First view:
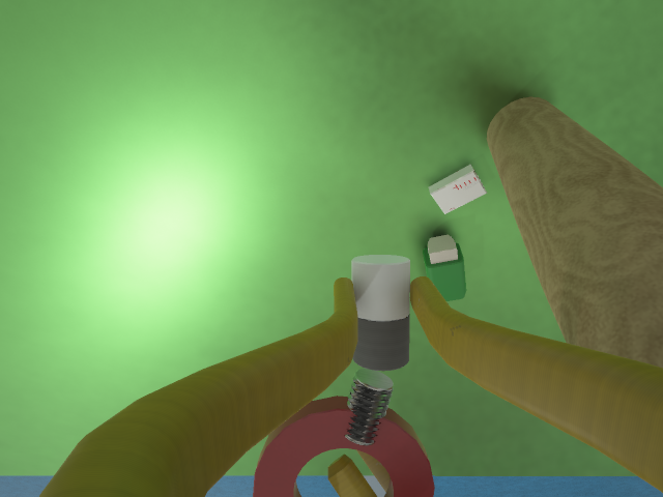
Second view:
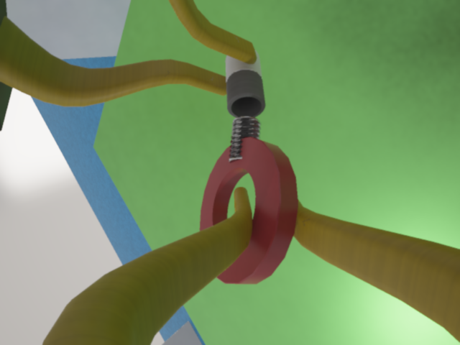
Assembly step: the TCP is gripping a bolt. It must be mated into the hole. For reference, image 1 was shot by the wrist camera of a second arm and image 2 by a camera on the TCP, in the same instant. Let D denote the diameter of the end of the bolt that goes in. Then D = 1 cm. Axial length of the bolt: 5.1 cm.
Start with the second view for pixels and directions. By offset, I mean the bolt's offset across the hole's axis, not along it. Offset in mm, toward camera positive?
-1 mm

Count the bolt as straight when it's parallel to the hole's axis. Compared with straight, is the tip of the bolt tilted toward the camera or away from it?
The tip is tilted 13° toward the camera.

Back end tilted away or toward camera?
away
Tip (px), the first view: [374, 378]
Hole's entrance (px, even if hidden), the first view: [380, 359]
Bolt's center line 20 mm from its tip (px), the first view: [352, 452]
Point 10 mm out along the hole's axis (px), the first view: [380, 399]
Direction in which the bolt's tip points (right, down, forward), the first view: [0.26, -0.96, -0.13]
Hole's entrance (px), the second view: [246, 107]
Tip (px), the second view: [246, 122]
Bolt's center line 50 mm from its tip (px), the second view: [233, 279]
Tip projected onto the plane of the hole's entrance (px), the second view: [245, 110]
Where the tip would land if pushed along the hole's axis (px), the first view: [374, 358]
